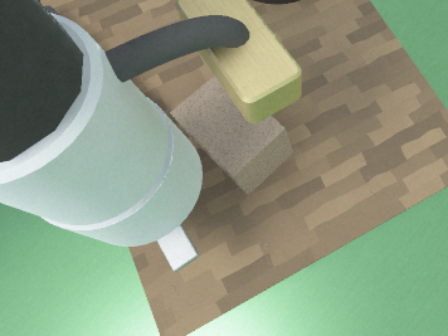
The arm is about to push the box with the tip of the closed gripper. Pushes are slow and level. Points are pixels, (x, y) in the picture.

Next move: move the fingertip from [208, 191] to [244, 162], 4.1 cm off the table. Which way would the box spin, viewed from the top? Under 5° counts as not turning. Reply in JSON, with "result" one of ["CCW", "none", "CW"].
{"result": "CCW"}
